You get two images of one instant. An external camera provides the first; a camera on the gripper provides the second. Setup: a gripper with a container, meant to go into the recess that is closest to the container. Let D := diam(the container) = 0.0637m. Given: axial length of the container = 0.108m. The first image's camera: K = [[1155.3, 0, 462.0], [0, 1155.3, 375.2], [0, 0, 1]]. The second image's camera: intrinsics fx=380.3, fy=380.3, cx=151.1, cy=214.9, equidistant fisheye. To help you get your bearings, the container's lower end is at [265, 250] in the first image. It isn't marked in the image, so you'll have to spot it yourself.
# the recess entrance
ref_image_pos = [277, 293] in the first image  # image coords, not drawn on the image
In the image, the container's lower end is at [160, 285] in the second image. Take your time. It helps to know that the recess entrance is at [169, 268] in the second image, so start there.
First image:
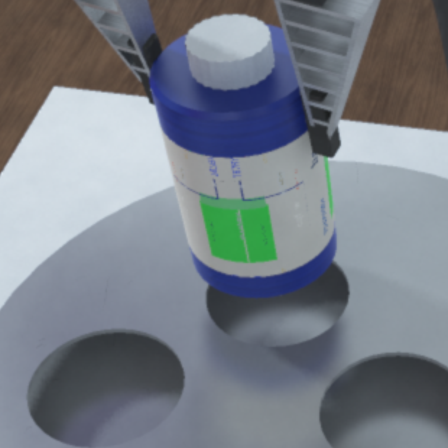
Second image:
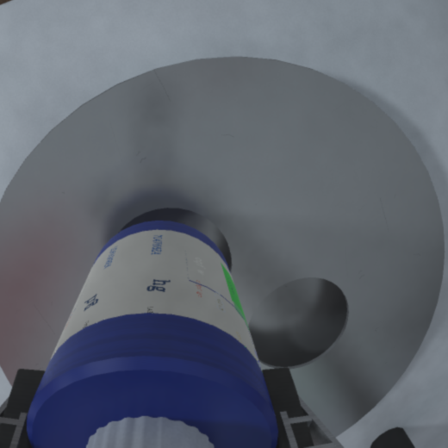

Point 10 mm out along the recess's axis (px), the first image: [276, 277]
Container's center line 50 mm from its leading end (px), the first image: [249, 160]
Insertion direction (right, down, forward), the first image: [-0.03, 0.64, 0.77]
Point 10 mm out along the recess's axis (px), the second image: [170, 277]
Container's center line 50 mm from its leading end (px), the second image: [157, 351]
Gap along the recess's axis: 23 mm
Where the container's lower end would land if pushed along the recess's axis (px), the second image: [159, 264]
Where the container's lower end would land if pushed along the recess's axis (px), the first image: [270, 286]
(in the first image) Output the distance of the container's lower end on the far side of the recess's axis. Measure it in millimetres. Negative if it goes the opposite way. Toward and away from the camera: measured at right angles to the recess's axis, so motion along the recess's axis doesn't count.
+5
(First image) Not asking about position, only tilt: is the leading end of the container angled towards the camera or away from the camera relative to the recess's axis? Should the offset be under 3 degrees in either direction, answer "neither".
neither
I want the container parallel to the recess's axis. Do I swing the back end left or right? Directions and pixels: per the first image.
Right
